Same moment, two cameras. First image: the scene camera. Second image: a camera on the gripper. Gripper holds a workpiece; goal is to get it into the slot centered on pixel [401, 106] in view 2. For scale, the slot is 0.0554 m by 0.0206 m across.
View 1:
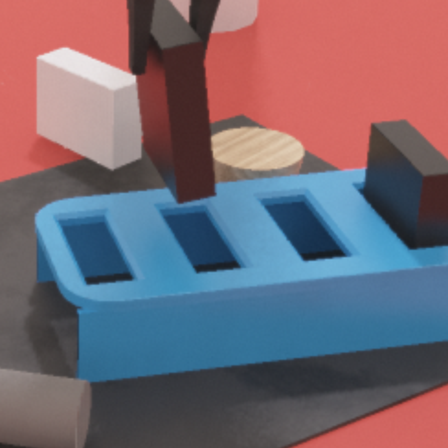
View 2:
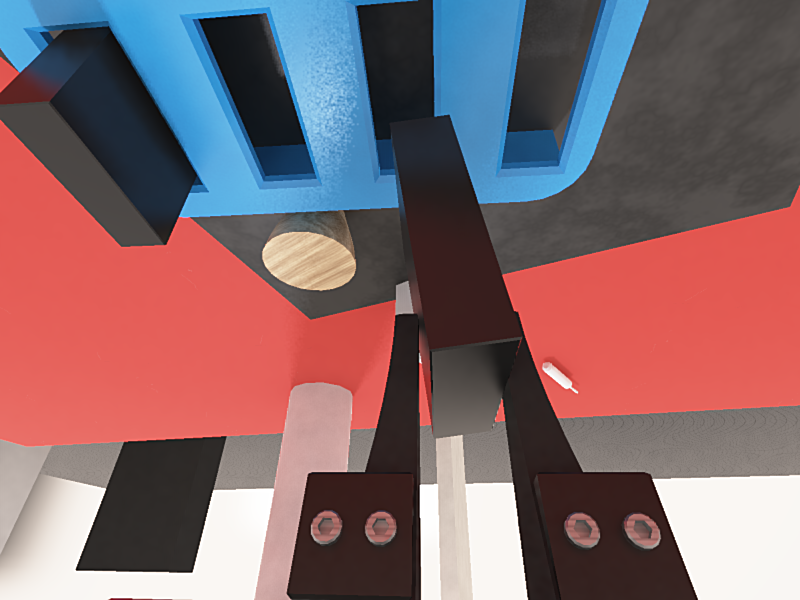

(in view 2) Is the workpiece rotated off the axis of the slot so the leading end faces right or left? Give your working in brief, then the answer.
Leading end at (422, 192)
50 mm back along its center line: (452, 326)
If it were straight, that would be at (425, 330)
The difference has a component of 26.5 px right
At about 4.05 px/mm, that's 26.5 / 4.05 = 6.5 mm
Its rear end leans asin(6.5 / 50) = 7° that way, so its leading end points left
Answer: left
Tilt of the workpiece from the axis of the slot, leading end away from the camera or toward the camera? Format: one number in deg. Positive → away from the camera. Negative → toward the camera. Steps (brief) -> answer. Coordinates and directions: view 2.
Leading end at (422, 192)
50 mm back along its center line: (452, 326)
If it were straight, that would be at (425, 330)
The difference has a component of 2.0 px toward the camera
At about 2.05 px/mm, that's 2.0 / 2.05 = 1.0 mm
Its rear end leans asin(1.0 / 50) = 1° that way, so its leading end points away from the camera
Answer: 1
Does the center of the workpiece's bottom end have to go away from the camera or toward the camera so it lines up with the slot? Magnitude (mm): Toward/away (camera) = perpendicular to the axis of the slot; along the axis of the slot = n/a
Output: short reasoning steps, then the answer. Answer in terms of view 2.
View 2: leading end at (422, 192), slot at (401, 106)
View 1: leading end at (178, 171), slot at (201, 234)
Let g be the gap along the axis, d the offset away from view 2's camera, and s the offset to the right in view 2
s ≈ 6.6 mm
In view 2 it looks 24.4 mm out along the axis: 0.51 g + 0.86 d - 0.04 s = 24.4
In view 1 it looks 25.3 mm out along the axis: 0.87 g + 0.47 d - 0.13 s = 25.3
Solving: g = 21.4 mm, d = 16.0 mm
Answer: toward, 16.0 mm
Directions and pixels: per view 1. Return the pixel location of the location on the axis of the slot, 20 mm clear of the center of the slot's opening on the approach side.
(203, 191)
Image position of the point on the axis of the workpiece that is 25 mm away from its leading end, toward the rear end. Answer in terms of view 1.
(173, 118)
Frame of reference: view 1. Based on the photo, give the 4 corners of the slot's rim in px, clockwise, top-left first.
(158, 205), (205, 200), (247, 265), (197, 270)
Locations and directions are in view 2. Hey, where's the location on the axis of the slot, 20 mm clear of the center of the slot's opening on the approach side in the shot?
(400, 146)
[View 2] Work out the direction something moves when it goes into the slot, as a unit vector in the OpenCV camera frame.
[0.02, -0.83, 0.56]
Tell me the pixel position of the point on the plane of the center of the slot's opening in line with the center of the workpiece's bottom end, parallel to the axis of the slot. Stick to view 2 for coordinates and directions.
(421, 150)
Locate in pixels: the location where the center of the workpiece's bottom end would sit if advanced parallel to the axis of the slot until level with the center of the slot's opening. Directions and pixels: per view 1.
(176, 216)
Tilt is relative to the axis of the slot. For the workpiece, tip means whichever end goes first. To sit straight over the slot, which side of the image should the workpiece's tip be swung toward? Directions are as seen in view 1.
Left
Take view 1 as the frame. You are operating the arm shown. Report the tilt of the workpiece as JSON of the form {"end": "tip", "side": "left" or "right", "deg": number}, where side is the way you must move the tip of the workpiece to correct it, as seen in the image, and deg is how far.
{"end": "tip", "side": "left", "deg": 7}
